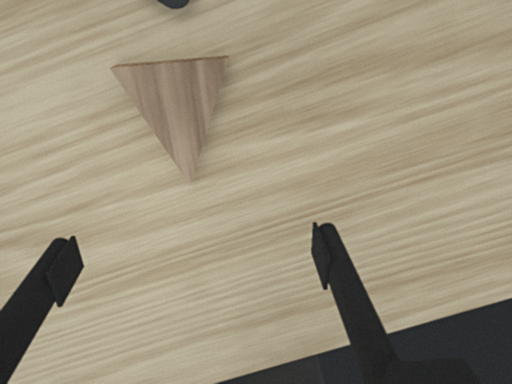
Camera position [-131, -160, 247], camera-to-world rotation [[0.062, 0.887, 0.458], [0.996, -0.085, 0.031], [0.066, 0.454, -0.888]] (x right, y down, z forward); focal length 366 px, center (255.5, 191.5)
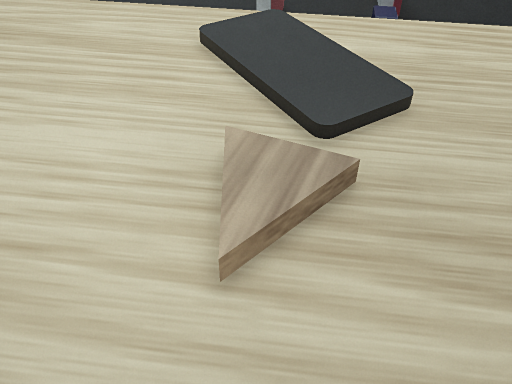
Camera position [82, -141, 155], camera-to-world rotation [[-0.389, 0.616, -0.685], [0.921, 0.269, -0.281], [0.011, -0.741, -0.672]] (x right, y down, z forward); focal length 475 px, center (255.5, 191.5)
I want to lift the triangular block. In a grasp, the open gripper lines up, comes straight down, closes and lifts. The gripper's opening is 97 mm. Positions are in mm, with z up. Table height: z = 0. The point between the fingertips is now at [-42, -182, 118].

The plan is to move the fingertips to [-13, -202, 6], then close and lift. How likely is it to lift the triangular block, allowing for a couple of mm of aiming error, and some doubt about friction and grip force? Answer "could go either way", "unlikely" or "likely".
could go either way
